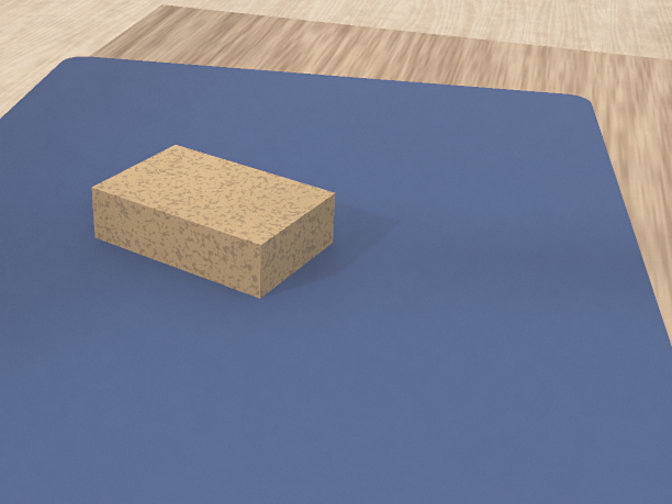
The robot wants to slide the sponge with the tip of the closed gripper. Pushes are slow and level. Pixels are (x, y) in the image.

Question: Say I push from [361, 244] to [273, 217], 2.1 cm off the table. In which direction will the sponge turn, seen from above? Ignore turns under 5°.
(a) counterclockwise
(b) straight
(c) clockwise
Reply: b
